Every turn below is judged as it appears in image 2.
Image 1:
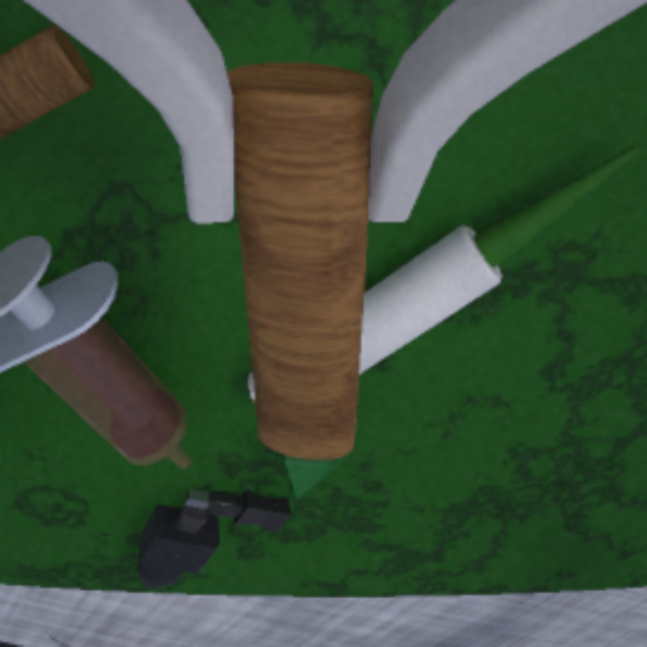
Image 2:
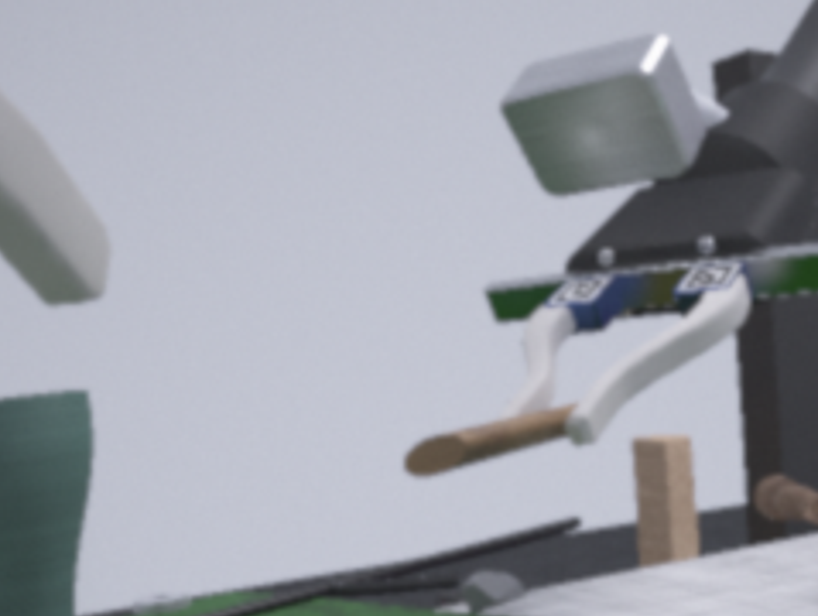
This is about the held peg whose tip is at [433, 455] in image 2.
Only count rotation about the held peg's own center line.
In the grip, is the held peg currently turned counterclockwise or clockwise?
counterclockwise

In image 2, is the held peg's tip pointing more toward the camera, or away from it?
toward

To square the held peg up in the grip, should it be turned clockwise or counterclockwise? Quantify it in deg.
15 degrees clockwise
